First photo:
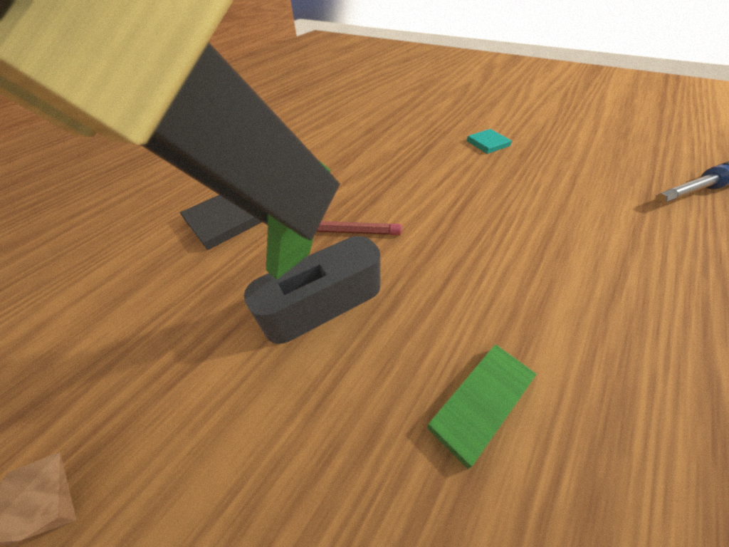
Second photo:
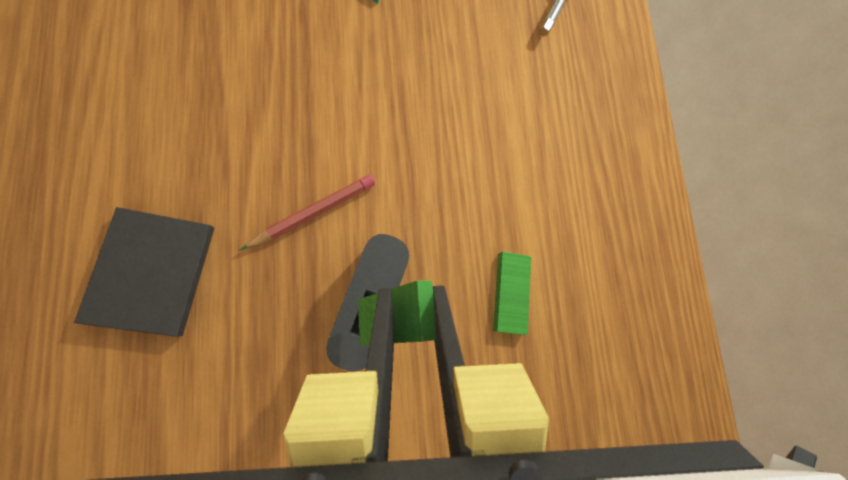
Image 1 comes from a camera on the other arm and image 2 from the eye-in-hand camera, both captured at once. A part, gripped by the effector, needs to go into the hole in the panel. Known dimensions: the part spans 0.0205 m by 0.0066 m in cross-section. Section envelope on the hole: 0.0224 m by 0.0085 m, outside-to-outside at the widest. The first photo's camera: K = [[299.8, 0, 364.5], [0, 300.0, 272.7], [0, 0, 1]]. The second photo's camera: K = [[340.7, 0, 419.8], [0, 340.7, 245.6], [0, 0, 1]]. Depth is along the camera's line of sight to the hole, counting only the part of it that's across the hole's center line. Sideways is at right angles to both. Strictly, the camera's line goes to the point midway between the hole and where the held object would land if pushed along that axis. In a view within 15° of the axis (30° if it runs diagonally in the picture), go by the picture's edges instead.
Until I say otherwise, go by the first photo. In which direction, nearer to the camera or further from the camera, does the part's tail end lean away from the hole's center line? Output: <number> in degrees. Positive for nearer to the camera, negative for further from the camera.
+15

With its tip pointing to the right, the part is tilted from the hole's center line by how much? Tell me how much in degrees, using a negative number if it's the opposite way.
-15

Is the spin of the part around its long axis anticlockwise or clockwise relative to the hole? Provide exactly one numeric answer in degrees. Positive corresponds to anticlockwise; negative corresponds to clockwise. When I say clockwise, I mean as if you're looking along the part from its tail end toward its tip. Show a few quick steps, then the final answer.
Across its tip, its midline runs from x=283, y=257 to x=293, y=266
Matched to the hole, that would run from x=285, y=256 to x=291, y=267
So it's rolled about 22° anticlockwise
Answer: +22
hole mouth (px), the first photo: x=302, y=278
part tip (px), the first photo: x=288, y=261
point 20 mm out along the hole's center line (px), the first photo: x=292, y=250
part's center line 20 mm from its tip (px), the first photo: x=292, y=234
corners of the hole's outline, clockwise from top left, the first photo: x=277, y=282, x=319, y=264, x=326, y=274, x=283, y=294
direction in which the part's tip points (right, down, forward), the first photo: [-0.29, 0.51, 0.81]
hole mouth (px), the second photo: x=365, y=314
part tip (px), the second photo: x=365, y=321
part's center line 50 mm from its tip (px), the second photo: x=426, y=310
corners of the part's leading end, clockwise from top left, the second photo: x=357, y=299, x=370, y=299, x=373, y=344, x=359, y=345
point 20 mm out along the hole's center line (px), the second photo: x=369, y=314
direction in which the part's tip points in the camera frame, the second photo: [-0.55, 0.26, 0.80]
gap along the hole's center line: 14.3 mm
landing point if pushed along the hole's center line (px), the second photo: x=363, y=320
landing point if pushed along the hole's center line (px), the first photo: x=295, y=281

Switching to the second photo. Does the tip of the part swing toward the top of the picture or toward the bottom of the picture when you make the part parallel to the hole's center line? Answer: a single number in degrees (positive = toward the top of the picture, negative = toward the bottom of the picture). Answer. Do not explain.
+6

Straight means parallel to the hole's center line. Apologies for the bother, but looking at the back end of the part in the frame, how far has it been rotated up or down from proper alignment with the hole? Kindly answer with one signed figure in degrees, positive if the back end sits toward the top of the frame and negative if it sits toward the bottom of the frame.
+6°
